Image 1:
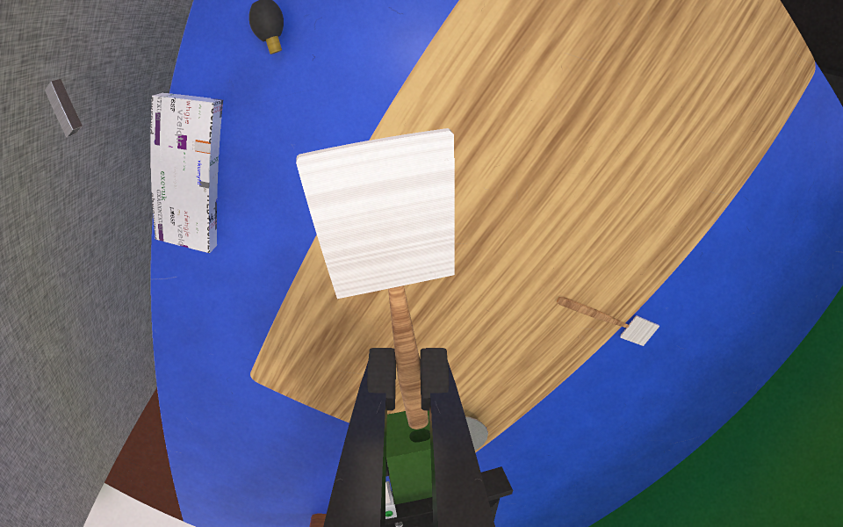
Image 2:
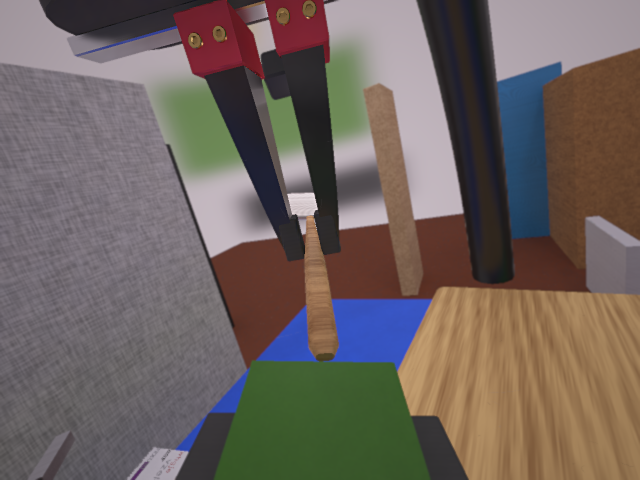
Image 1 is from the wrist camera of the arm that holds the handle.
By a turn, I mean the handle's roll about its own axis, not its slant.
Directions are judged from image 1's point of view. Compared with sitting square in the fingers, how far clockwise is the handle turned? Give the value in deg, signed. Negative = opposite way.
-12

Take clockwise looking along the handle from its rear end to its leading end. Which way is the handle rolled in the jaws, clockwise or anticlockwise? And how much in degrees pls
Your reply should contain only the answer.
anticlockwise, 12 degrees
